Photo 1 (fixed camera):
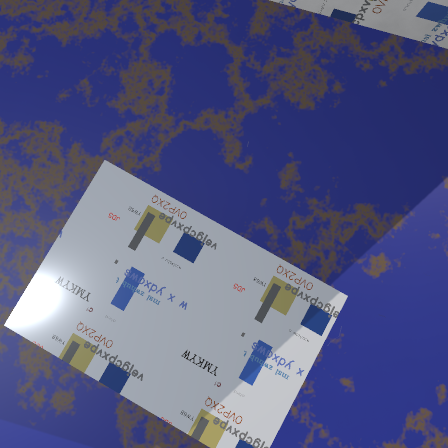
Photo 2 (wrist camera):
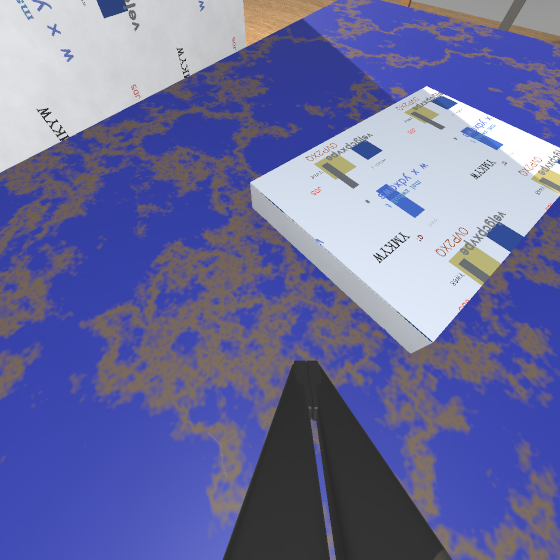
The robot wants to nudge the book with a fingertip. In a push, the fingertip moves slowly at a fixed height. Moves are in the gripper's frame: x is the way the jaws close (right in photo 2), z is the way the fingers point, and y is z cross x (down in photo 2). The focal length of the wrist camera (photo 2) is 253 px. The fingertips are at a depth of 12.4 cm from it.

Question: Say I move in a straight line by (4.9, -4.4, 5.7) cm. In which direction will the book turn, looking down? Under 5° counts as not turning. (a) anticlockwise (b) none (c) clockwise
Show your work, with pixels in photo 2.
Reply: The push goes from (305, 365) to (378, 248).
In photo 2, it goes mostly up.
The center of mass is at (420, 184). Projected to the push's height, it's at (415, 192).
The push's line passes through the center of mass.
Pushing up, through the center of mass, slides it with almost no turn.
Answer: b
